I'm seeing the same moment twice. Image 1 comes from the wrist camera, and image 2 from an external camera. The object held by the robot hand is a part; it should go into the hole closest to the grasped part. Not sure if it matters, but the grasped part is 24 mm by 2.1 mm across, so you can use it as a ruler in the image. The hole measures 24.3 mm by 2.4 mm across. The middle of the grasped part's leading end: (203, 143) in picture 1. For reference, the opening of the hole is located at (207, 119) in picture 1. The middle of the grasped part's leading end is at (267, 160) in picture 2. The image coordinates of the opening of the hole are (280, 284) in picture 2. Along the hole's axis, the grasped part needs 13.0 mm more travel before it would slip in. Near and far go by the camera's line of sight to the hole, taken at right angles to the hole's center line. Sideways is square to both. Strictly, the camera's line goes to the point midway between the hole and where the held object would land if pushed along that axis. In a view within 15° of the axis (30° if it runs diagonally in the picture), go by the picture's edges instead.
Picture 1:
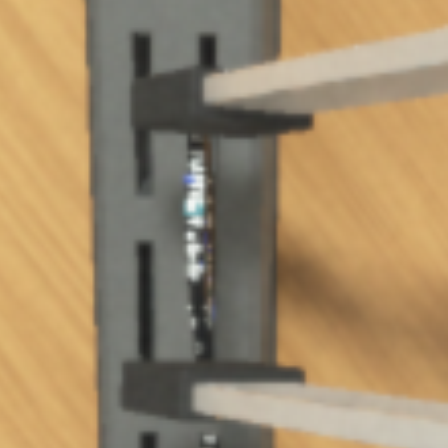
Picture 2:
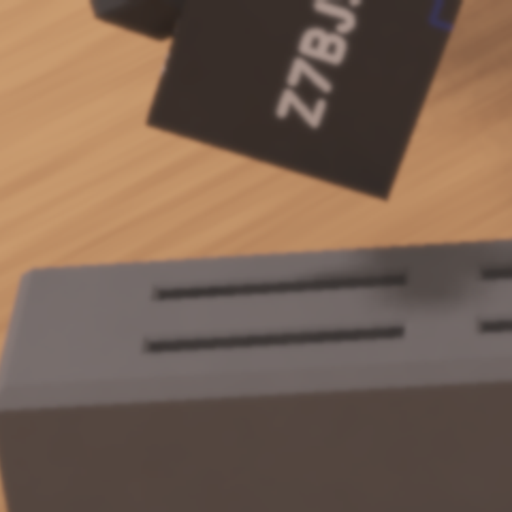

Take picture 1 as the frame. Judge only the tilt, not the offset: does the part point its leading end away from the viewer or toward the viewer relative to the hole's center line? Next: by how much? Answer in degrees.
Toward, 20°
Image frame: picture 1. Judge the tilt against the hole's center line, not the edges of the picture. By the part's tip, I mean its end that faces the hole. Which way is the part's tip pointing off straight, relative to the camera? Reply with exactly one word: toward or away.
toward
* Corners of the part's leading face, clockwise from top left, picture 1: (190, 72), (206, 72), (215, 209), (200, 209)
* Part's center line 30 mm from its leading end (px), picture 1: (199, 298)
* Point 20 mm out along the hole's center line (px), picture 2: (258, 98)
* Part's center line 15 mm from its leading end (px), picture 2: (317, 17)
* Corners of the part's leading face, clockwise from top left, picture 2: (145, 117), (387, 194), (387, 203), (144, 126)
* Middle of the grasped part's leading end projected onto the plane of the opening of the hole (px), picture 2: (281, 279)
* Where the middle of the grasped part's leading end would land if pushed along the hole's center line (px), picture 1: (214, 119)
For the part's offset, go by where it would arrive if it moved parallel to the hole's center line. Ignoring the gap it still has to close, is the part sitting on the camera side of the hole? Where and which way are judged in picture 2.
No
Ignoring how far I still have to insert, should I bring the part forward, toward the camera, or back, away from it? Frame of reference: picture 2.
I should bring it forward.
